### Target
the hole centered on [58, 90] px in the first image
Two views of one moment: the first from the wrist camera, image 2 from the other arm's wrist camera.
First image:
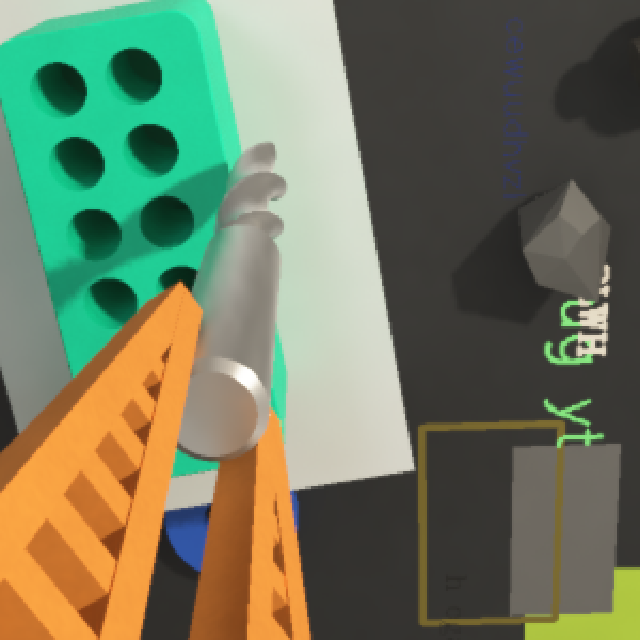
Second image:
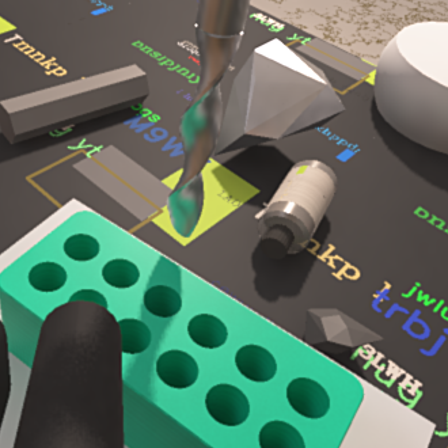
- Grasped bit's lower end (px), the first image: (260, 167)
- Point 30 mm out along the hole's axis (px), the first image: (21, 121)
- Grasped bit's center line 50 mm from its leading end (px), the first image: (247, 235)
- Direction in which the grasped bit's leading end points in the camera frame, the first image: [0.00, -0.23, 0.97]
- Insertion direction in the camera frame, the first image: [0.00, -0.27, 0.96]
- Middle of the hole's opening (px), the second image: (47, 276)
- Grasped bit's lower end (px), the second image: (180, 225)
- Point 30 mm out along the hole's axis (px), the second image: (46, 202)
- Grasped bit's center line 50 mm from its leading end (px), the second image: (209, 79)
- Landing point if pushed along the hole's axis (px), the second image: (176, 241)
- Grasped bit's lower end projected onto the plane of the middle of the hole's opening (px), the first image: (262, 158)
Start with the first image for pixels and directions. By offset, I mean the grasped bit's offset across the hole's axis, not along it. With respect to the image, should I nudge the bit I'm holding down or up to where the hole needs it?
up
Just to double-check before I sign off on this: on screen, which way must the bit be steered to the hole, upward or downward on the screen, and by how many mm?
Upward, 13.8 mm
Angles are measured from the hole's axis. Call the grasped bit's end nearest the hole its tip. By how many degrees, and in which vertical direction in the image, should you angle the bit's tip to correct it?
2° up
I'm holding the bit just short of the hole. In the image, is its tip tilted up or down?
Down
